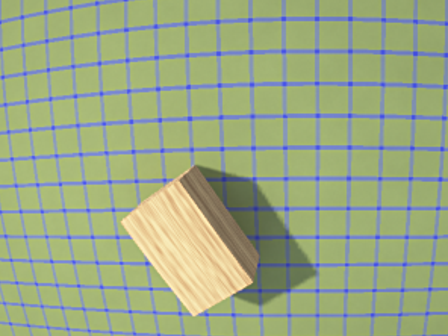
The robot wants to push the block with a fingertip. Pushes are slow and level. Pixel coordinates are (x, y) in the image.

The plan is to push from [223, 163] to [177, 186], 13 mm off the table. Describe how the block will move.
It slides, and turns counterclockwise by about 25° (seen from above).
